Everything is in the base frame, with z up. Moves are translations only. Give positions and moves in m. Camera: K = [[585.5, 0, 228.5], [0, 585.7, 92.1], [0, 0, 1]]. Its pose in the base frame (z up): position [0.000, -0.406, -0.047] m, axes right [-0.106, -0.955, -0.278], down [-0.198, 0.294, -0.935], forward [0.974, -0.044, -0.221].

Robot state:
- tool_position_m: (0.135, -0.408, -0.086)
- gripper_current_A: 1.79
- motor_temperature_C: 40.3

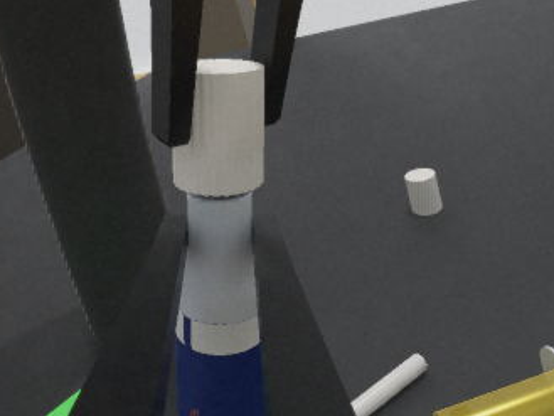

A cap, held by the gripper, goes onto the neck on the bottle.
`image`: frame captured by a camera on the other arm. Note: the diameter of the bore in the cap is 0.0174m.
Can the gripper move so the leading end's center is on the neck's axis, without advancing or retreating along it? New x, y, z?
(0.135, -0.408, -0.086)
